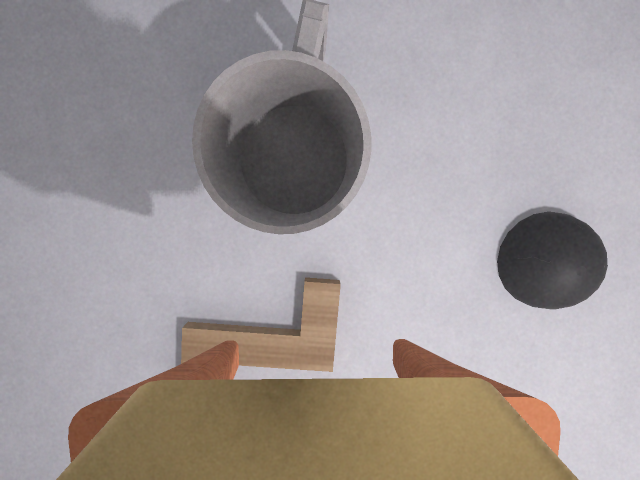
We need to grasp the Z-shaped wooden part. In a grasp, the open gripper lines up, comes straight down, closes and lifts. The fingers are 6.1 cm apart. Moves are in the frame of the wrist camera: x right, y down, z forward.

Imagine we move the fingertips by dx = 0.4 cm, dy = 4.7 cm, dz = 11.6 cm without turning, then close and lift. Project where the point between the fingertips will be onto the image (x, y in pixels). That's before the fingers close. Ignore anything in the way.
(322, 366)

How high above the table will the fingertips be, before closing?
0.4 cm

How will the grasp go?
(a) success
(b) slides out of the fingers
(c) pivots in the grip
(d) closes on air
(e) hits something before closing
e

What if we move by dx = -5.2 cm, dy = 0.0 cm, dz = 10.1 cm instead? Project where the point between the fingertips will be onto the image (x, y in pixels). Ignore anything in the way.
(241, 306)

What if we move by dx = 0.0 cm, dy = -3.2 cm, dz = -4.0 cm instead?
(314, 286)
